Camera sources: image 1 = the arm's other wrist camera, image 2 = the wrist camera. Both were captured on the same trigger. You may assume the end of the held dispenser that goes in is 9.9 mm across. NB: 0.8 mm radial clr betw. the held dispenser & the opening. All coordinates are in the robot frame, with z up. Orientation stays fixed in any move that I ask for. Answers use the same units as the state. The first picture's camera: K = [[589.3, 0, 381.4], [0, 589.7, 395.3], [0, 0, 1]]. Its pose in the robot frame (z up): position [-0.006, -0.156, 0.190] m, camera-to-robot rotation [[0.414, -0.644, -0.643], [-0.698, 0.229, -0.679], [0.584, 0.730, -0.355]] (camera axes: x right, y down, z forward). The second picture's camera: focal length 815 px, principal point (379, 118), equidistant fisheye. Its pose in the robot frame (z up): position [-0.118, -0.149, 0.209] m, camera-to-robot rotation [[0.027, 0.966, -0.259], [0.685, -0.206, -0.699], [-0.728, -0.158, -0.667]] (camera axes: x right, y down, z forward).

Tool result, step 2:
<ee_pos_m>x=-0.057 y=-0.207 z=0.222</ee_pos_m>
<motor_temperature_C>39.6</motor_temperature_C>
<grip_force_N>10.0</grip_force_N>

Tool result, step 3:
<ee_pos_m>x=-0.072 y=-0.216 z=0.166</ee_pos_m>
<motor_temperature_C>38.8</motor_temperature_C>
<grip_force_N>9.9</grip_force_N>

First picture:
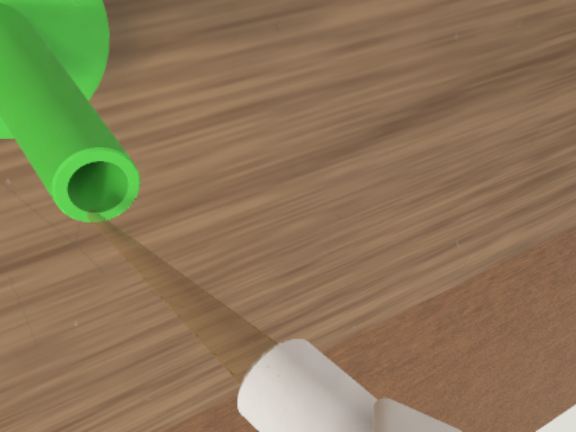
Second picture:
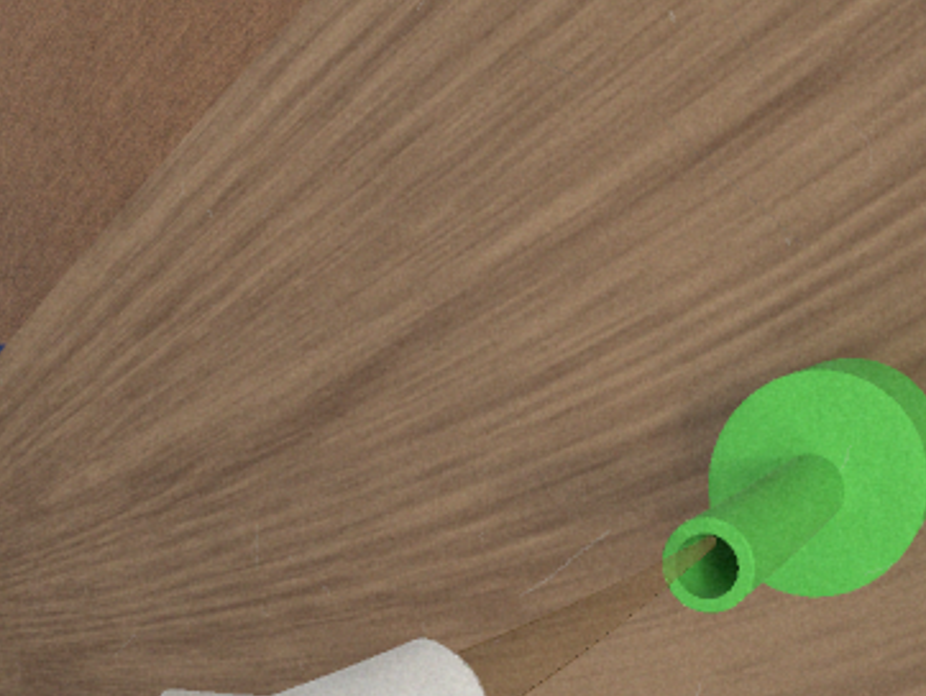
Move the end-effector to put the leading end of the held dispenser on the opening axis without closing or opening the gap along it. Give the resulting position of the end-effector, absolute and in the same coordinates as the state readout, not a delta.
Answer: x=-0.067 y=-0.218 z=0.166
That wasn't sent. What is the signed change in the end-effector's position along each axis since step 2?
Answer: x=-0.015 y=-0.009 z=-0.056
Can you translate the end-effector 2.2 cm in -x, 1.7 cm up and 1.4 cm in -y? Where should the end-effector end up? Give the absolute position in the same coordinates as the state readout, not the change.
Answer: x=-0.094 y=-0.230 z=0.183
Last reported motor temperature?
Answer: 38.8 C
